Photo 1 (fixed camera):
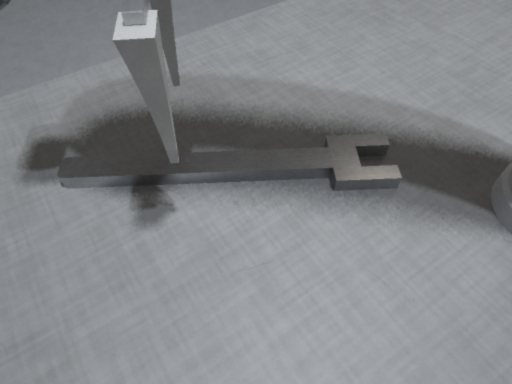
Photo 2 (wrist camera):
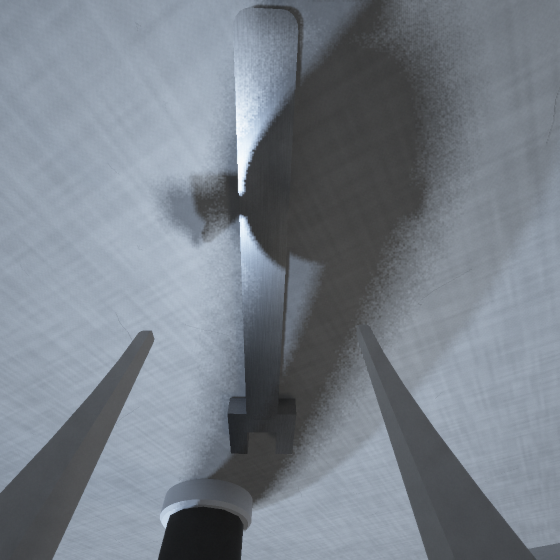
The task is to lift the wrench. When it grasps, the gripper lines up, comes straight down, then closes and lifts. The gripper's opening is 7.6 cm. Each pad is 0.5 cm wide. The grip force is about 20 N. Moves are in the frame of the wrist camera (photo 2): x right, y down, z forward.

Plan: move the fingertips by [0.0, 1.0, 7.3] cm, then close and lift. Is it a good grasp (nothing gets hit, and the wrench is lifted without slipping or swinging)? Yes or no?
Yes

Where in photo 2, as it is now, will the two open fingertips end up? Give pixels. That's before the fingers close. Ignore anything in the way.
[203, 328] and [325, 325]

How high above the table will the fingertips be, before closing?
0.3 cm
